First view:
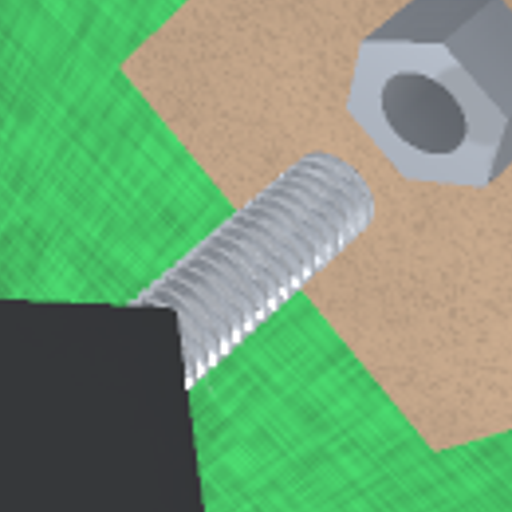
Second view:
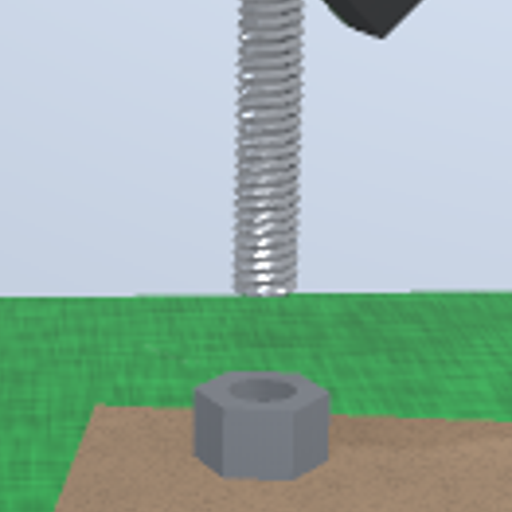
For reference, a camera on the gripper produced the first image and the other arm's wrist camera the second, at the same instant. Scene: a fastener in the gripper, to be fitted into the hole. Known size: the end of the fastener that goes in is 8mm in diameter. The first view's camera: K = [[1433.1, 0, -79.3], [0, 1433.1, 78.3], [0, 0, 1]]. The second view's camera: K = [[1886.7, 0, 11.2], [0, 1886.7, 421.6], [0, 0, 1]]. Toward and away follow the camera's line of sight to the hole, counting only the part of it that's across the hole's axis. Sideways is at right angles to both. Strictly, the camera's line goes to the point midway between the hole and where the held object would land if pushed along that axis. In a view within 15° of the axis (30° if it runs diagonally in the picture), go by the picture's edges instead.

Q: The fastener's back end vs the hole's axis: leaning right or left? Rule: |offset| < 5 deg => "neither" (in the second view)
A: neither
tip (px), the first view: (336, 190)
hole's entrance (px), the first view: (422, 113)
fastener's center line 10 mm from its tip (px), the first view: (263, 254)
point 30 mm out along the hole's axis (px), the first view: (209, 303)
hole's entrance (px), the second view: (261, 390)
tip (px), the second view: (264, 288)
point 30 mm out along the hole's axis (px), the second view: (268, 147)
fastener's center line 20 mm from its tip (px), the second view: (268, 123)
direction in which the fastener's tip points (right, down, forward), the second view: [0.02, 0.94, 0.35]
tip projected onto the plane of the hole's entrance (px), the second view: (261, 390)
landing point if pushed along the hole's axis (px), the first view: (421, 114)
